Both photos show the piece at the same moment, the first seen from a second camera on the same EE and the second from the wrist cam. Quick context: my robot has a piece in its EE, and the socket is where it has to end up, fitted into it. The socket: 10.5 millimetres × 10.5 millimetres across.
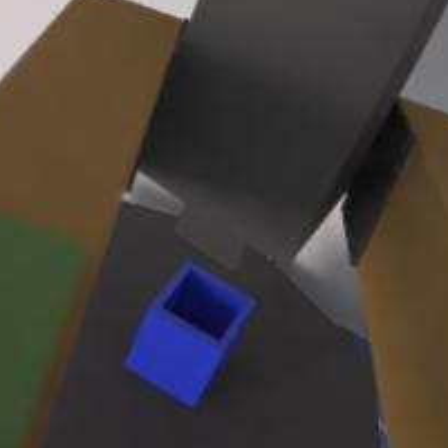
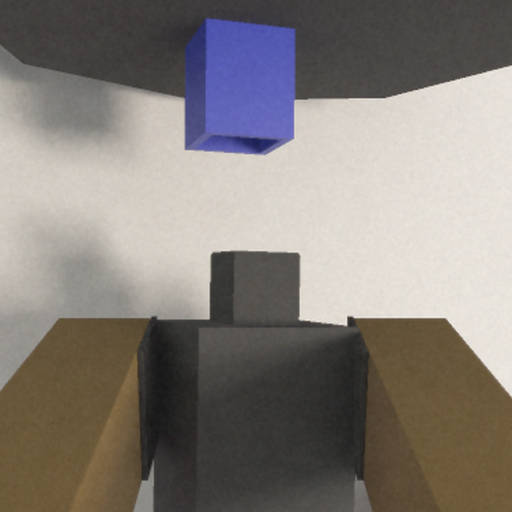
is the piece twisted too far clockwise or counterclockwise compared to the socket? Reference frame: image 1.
clockwise

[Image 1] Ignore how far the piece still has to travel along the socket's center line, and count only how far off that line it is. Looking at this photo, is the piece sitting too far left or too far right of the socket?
It's sitting too far left.

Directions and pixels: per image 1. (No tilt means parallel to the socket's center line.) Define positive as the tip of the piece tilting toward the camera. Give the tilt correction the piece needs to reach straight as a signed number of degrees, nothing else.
-2

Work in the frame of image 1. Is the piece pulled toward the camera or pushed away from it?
pulled

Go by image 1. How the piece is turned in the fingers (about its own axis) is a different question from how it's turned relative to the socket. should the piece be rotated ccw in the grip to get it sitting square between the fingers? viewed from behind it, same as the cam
yes
